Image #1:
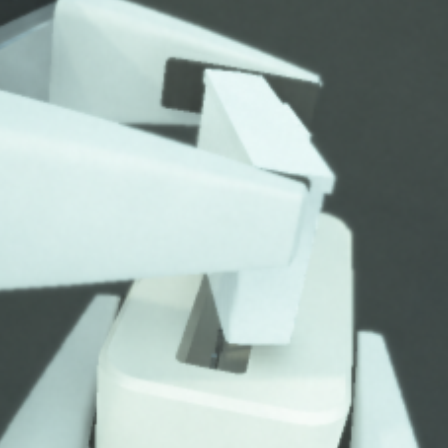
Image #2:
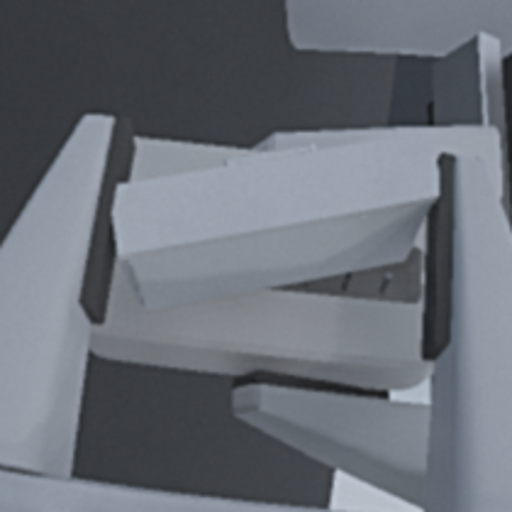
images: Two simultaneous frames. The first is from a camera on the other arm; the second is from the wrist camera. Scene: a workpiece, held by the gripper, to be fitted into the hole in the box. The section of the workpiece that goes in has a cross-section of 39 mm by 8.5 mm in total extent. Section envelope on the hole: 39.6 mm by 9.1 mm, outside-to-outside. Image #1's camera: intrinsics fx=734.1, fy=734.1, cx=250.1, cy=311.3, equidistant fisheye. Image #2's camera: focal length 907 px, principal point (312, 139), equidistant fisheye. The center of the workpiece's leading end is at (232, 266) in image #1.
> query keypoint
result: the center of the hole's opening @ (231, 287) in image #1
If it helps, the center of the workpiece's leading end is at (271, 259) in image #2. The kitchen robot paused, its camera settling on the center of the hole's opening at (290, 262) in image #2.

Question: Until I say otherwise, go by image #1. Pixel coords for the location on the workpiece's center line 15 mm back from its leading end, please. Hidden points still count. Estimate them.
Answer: (248, 173)

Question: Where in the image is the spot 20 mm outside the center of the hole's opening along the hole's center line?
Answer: (253, 160)

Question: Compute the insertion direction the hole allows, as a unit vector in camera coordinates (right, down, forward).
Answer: [-0.15, 0.83, 0.54]

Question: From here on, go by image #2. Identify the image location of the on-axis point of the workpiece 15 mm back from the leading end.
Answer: (275, 219)

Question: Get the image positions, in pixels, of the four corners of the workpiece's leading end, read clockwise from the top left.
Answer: (135, 256), (392, 208), (407, 260), (144, 311)

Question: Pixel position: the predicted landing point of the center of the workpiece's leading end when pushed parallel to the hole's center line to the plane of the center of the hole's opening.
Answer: (271, 264)

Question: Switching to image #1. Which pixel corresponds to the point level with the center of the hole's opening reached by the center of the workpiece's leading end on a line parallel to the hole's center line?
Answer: (230, 277)

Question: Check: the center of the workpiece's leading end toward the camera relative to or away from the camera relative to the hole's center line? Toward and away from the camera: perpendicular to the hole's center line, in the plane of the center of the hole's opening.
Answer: away

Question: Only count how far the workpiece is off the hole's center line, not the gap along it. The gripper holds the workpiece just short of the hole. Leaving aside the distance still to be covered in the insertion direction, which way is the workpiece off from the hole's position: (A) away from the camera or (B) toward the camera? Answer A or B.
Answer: A

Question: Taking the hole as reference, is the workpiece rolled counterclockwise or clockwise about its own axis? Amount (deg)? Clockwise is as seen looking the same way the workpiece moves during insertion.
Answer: counterclockwise, 18°

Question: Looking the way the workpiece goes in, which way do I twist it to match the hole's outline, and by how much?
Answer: Clockwise, 18°

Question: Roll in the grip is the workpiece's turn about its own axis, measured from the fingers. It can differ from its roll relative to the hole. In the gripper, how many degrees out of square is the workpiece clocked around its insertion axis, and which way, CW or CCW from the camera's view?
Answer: 18° CCW

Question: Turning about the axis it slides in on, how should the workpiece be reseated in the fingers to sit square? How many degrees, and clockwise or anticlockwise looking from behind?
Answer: 18 degrees clockwise
